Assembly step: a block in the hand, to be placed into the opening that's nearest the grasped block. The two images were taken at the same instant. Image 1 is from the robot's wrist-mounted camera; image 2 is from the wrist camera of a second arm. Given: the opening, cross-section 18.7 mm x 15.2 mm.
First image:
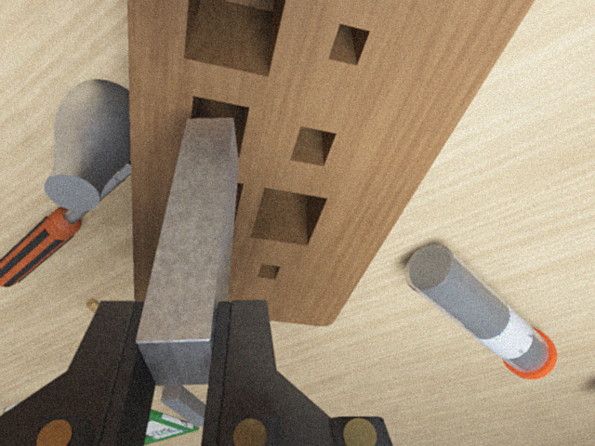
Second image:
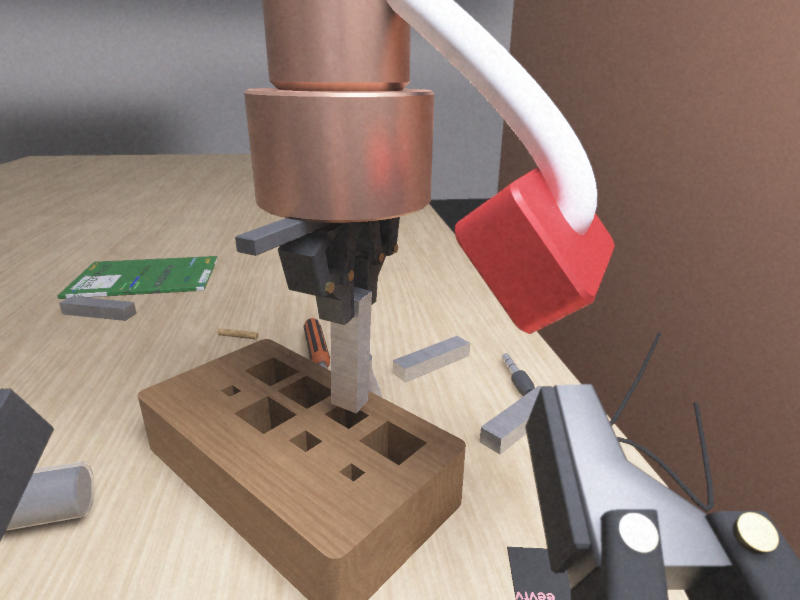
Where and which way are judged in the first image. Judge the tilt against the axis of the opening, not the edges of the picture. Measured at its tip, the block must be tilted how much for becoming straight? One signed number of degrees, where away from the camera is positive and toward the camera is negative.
-4°
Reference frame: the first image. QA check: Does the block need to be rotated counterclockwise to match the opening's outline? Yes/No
No
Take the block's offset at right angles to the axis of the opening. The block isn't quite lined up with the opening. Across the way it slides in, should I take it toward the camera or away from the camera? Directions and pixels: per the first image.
away
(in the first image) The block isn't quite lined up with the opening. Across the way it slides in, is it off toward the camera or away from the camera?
toward
